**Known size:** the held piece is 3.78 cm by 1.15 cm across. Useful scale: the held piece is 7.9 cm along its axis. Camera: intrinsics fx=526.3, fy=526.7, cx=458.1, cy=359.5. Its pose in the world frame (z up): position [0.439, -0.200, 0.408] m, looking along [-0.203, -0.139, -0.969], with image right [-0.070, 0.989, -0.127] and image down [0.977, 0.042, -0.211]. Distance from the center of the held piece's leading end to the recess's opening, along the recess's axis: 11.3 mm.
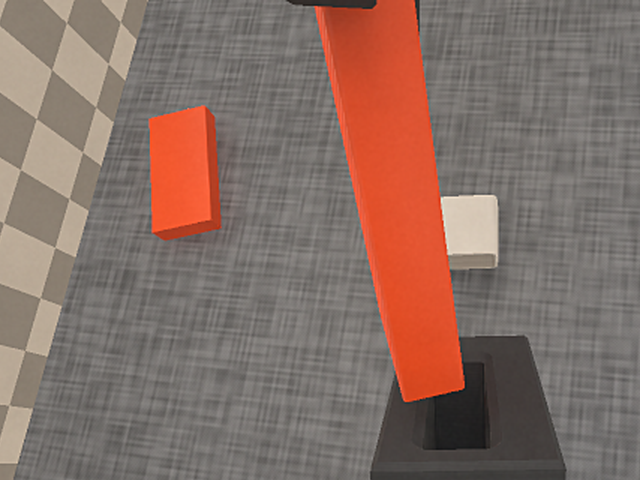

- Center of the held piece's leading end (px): [417, 347]
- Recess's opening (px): [457, 392]
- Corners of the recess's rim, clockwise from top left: [432, 355], [484, 354], [492, 442], [421, 443]
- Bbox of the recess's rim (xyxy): [421, 354, 492, 443]
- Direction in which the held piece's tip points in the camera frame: [0.11, 0.85, 0.52]
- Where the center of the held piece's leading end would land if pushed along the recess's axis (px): [420, 394]

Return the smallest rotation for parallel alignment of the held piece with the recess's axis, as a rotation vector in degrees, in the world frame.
[-3, -7, -3]

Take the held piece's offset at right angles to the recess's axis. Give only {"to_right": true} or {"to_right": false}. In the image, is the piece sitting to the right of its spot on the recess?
{"to_right": false}

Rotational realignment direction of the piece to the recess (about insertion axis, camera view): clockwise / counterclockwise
clockwise

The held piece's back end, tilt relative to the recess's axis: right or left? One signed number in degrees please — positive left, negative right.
5.6

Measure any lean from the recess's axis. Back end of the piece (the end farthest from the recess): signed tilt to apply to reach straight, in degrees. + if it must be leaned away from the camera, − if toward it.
6.1°

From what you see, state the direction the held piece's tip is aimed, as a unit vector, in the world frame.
[0.71, 0.08, -0.70]
